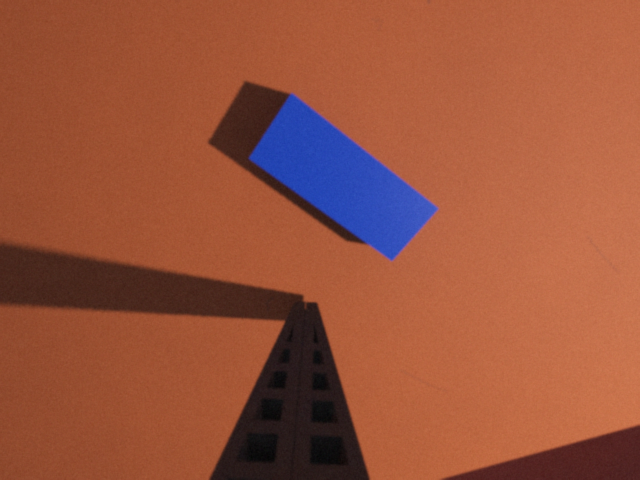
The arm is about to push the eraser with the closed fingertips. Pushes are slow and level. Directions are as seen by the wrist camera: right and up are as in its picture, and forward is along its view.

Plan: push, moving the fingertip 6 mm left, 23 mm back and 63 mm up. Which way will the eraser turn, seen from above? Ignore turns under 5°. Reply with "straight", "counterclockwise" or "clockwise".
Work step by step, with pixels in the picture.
The push goes from (305, 315) to (283, 132).
In the picture, it goes mostly up.
The center of mass is at (344, 180).
The push's line passes left of the center of mass.
Pushing up, left of the center of mass, turns it clockwise.
Answer: clockwise
